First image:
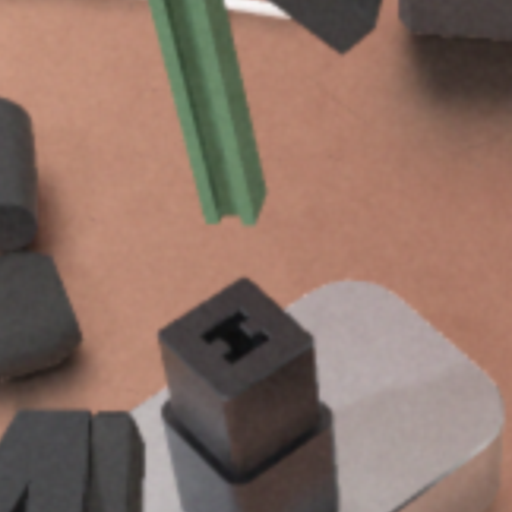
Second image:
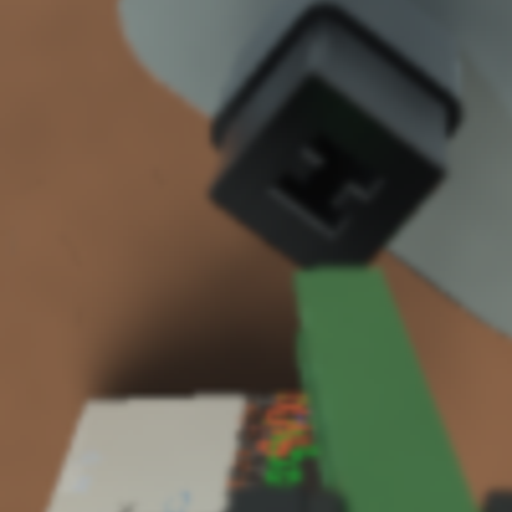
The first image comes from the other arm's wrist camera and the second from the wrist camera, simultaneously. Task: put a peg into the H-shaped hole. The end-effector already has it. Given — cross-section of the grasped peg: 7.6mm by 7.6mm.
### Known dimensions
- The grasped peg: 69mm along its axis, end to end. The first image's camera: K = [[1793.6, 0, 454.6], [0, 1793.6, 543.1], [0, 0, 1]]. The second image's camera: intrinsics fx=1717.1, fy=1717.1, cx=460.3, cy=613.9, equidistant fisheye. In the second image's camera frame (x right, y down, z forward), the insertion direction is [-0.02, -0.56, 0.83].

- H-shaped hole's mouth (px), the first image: [235, 335]
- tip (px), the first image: [237, 210]
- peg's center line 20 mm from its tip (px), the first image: [209, 95]
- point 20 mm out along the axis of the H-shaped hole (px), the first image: [223, 250]
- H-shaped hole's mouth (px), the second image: [326, 184]
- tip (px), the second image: [338, 308]
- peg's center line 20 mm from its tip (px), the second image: [359, 380]
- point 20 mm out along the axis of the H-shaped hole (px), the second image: [315, 258]
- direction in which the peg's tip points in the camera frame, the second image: [-0.15, -0.45, 0.88]
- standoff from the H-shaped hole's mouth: 0.0265 m
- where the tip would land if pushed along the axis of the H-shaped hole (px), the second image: [349, 205]
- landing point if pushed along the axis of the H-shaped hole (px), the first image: [252, 326]
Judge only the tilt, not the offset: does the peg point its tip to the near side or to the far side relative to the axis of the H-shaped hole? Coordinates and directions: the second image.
far side
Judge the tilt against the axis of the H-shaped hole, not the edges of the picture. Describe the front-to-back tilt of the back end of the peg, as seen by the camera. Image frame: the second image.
Leaning toward the camera
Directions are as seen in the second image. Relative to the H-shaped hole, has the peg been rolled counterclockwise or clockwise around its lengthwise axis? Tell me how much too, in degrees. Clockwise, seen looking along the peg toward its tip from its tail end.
39 degrees counterclockwise
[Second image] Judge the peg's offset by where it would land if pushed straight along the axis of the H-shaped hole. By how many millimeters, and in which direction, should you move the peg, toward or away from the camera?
1.9 mm toward the camera
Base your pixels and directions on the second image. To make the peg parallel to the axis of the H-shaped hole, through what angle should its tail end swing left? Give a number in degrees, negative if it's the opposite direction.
6
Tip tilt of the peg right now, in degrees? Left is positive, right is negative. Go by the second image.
+6°
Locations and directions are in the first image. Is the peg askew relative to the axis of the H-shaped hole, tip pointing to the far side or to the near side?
near side
